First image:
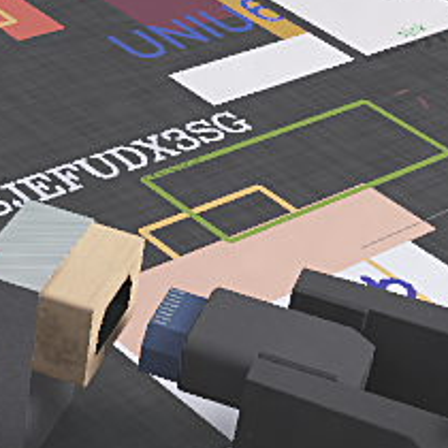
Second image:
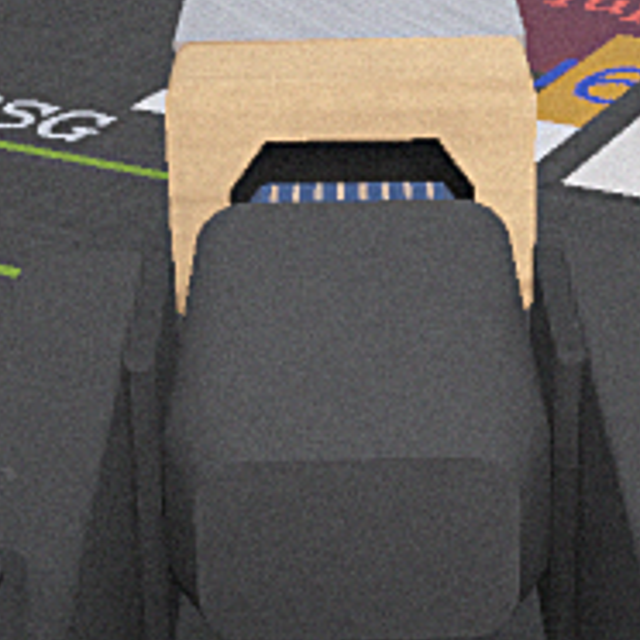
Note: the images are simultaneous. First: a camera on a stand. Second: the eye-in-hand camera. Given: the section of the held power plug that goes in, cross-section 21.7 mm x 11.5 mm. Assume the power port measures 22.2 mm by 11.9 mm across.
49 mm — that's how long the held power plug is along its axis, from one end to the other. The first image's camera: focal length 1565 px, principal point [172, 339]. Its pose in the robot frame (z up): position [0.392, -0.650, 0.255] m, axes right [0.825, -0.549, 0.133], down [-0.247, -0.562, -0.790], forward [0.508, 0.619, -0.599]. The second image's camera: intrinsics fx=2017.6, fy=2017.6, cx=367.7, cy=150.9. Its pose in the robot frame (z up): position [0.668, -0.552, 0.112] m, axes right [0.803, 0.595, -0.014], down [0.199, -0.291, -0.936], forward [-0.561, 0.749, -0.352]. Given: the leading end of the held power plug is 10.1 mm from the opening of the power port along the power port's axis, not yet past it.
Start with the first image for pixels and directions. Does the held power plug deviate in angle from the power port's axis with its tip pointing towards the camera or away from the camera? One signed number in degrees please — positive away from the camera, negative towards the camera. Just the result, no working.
0
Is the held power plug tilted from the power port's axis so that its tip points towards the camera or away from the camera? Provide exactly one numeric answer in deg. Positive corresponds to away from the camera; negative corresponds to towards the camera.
0
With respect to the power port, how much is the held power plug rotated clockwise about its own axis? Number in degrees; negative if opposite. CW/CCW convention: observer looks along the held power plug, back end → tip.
0
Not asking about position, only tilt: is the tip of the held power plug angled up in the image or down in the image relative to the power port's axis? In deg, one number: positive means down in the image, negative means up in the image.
0
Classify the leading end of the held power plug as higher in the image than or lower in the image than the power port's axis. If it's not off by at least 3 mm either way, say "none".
none
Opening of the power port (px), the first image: [114, 311]
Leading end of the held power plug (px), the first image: [156, 324]
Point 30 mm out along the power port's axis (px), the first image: [238, 350]
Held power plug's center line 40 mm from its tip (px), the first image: [323, 377]
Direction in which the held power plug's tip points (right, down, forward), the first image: [-0.94, -0.30, 0.18]
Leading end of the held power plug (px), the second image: [353, 244]
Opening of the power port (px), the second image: [352, 201]
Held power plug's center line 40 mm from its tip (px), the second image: [357, 482]
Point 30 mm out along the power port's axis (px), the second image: [354, 348]
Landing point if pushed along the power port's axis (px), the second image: [352, 200]
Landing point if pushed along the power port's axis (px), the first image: [114, 311]
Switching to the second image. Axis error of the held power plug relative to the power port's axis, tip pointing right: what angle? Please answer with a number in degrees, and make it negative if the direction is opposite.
0
